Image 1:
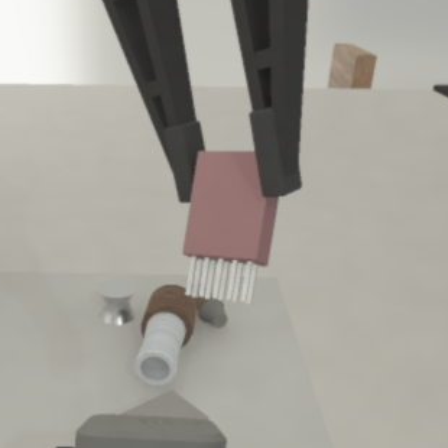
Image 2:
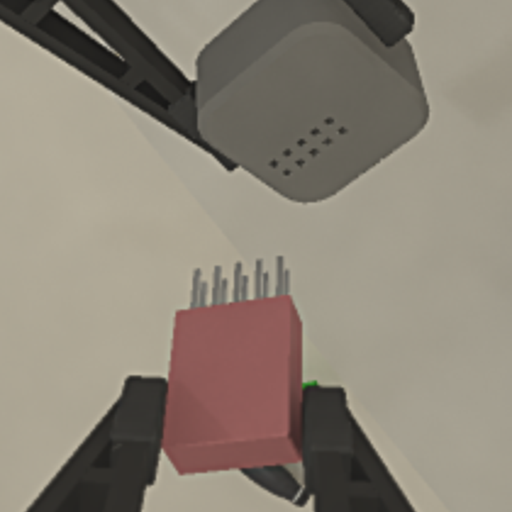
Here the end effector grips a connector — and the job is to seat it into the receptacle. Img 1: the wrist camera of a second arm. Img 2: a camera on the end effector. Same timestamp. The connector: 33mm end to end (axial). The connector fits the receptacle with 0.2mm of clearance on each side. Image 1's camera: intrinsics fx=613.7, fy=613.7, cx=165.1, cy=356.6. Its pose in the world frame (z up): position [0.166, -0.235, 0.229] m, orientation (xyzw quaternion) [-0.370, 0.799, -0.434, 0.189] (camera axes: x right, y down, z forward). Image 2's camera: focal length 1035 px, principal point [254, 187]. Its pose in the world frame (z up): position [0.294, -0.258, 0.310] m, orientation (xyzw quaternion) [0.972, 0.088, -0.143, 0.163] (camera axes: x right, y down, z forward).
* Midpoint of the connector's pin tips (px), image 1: [218, 299]
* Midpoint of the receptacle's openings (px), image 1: [170, 422]
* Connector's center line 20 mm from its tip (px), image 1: [232, 214]
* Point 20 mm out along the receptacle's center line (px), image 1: [174, 342]
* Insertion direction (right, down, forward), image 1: [-0.05, 1.00, 0.01]
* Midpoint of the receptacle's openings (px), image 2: [307, 148]
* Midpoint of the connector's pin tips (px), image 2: [242, 271]
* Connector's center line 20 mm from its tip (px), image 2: [236, 375]
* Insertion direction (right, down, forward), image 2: [-0.06, -0.68, 0.73]
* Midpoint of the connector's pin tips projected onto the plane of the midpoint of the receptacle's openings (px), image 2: [233, 148]
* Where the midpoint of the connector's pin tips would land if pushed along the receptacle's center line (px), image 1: [211, 429]

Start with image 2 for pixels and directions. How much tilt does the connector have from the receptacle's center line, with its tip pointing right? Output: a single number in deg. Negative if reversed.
6

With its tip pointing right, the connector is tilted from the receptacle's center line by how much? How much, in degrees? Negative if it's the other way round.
6

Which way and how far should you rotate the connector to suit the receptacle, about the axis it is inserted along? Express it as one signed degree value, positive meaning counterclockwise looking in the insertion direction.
+29°

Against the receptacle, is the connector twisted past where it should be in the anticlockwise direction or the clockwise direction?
clockwise

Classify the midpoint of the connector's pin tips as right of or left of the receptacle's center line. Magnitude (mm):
13.6 mm left

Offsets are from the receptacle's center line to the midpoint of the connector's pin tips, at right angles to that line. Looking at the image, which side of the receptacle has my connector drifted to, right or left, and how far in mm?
Left, 13.6 mm

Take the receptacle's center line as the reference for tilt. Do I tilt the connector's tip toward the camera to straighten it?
No.

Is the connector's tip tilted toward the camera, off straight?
Yes.

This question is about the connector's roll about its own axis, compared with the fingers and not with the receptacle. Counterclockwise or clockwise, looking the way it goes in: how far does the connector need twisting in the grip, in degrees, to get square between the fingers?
clockwise, 18 degrees

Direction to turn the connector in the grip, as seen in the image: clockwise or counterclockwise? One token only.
clockwise
